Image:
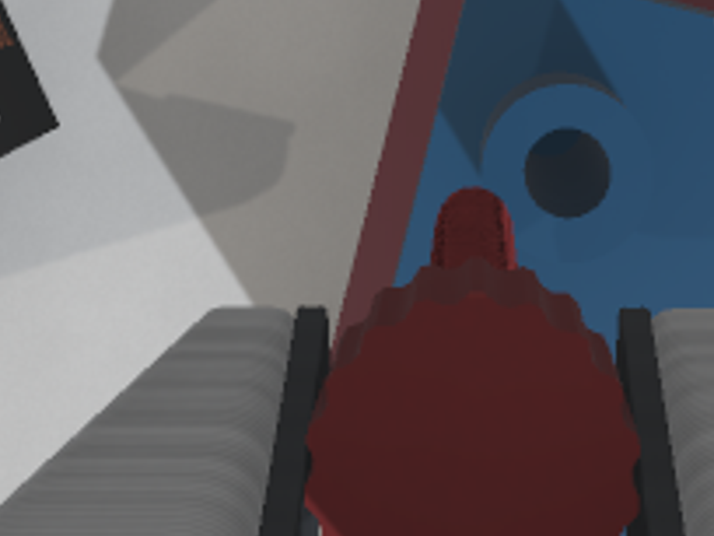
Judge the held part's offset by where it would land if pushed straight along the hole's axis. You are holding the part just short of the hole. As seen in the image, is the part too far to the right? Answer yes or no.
No
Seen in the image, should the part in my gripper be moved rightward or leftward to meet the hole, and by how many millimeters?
Rightward, 10 mm
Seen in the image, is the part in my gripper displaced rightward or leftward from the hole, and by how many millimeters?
Leftward, 10 mm
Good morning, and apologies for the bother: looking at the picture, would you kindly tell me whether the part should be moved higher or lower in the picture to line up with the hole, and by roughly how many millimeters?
Higher, by 5 mm
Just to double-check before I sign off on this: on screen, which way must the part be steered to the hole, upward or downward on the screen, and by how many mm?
Upward, 5 mm
